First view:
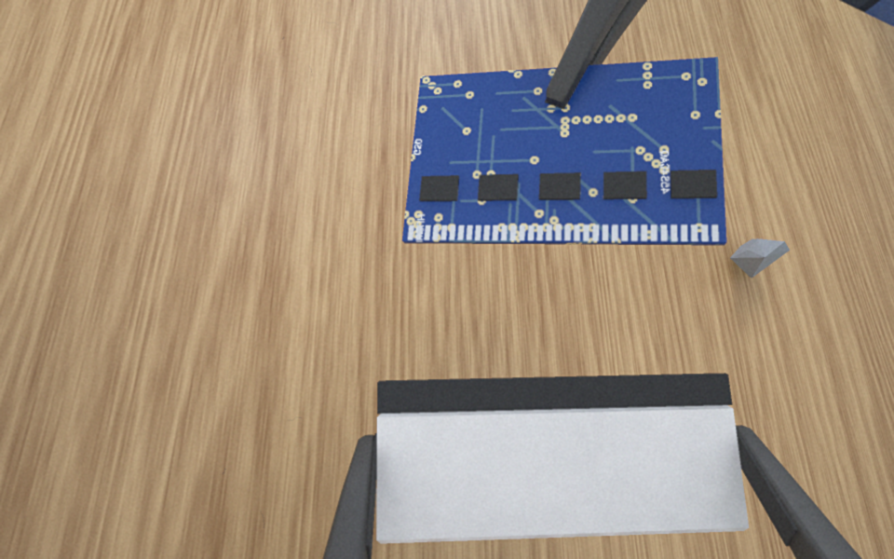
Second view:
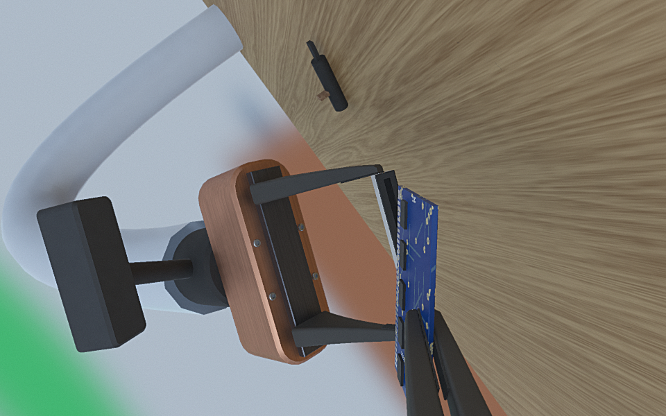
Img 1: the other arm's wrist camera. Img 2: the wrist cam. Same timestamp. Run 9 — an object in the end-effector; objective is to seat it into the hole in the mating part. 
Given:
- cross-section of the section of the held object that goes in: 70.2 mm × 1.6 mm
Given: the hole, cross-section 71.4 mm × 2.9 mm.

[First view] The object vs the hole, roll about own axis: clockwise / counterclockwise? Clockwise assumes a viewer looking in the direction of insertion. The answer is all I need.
clockwise
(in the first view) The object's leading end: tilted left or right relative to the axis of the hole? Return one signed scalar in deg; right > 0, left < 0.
-6
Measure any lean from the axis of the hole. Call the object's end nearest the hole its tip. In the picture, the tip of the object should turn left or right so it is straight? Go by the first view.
right
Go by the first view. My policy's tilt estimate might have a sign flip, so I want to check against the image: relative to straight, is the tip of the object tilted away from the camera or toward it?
The tip is tilted toward the camera.
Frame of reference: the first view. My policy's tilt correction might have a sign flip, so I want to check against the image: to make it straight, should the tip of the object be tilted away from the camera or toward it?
The tip should be tilted away from the camera.
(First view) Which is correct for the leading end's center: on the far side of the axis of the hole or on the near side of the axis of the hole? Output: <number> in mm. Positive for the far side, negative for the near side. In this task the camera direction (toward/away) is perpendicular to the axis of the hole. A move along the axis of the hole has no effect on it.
-8.1
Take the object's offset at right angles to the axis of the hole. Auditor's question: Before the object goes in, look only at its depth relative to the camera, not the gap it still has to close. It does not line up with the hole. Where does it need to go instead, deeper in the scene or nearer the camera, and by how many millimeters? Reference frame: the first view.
Deeper in the scene, 8.1 mm
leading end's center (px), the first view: (553,243)
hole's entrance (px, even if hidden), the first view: (551,377)
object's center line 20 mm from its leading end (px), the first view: (556,161)
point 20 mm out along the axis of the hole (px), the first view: (545,290)
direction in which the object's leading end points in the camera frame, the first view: [-0.09, 0.96, -0.27]
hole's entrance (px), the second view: (407,256)
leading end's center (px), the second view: (398,279)
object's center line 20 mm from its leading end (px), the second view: (410,299)
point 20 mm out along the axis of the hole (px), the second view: (415,266)
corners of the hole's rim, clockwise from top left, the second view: (383,179), (390,178), (431,332), (425,333)
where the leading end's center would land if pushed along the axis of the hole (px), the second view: (389,263)
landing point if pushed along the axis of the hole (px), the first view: (563,375)
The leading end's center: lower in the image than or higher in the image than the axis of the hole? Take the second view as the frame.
lower
